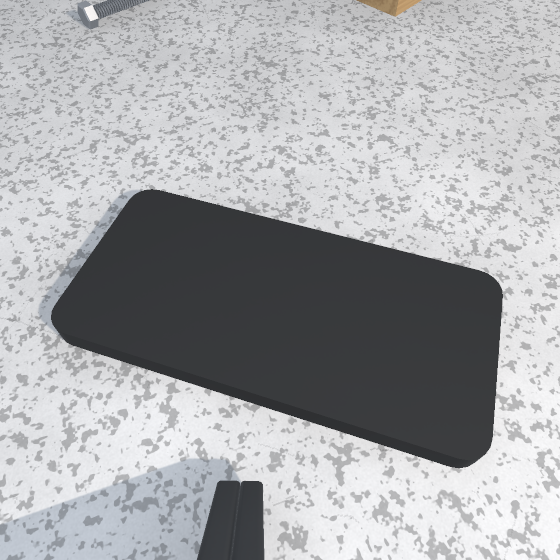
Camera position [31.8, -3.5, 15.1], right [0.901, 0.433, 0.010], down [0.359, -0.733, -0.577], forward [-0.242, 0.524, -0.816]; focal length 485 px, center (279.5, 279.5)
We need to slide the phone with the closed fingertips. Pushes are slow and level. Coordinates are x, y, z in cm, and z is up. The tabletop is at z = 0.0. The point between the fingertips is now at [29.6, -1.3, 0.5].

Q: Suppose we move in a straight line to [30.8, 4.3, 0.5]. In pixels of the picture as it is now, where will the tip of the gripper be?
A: [348, 351]

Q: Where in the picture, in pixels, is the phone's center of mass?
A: [281, 306]

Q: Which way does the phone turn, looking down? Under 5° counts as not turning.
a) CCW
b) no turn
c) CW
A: a
